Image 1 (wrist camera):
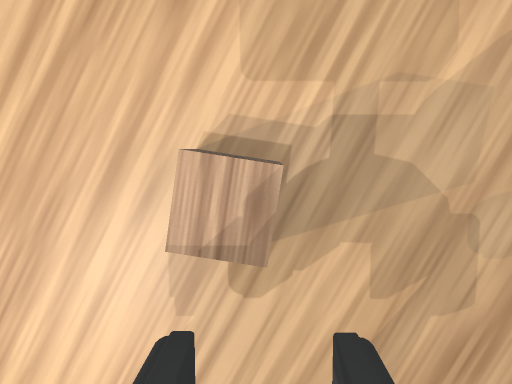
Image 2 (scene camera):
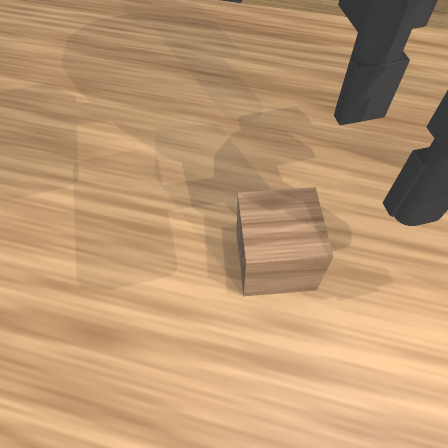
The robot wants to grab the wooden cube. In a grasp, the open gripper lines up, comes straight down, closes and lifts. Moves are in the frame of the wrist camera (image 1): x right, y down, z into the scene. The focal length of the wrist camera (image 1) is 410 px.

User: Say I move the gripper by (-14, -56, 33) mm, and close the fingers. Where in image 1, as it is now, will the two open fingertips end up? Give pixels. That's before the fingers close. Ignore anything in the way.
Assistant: (173, 201) and (284, 201)

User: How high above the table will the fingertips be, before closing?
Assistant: 15 mm

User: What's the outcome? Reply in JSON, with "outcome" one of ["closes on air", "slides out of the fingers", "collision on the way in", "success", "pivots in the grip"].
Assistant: {"outcome": "success"}

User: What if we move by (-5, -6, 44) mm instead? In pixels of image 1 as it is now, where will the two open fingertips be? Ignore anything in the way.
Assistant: (199, 310) and (303, 311)

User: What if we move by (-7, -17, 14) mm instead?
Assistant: (181, 304) and (305, 305)
